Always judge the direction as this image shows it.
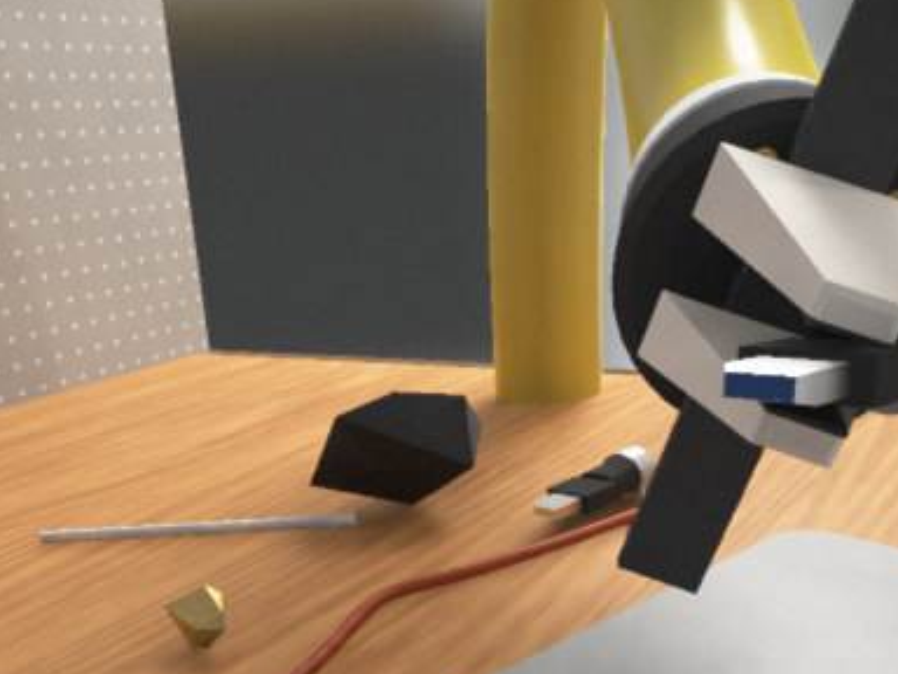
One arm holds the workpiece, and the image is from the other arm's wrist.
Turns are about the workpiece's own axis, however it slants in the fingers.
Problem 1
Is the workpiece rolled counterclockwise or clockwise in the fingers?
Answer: counterclockwise
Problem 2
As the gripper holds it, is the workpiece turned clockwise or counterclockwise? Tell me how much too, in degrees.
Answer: 21 degrees counterclockwise
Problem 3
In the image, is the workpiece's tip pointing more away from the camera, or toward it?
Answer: toward
